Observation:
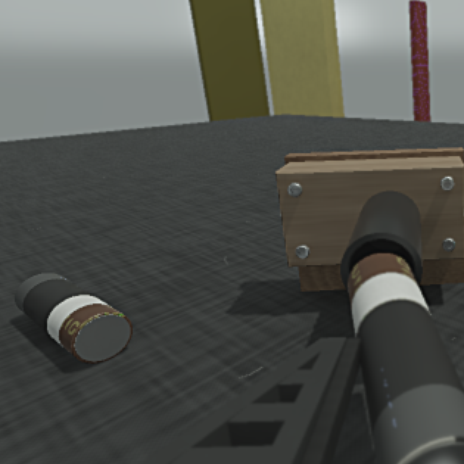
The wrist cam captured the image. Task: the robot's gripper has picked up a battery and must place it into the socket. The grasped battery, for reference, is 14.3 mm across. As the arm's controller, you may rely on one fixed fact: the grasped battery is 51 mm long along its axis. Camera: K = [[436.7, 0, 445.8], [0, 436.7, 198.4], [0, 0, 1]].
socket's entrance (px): [381, 270]
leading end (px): [380, 281]
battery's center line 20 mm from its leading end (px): [396, 335]
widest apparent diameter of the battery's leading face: 65 px
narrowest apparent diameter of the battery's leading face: 55 px
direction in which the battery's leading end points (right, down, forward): [-0.29, -0.32, 0.90]
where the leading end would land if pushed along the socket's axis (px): [381, 272]
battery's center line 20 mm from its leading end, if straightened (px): [371, 331]
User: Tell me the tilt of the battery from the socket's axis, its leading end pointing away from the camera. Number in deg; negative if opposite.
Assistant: -1
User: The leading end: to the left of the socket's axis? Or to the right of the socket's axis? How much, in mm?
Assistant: 0.1 mm right
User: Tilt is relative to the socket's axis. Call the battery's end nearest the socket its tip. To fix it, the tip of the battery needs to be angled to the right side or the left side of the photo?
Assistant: It needs to be angled to the right side.
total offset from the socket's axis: 0.4 mm
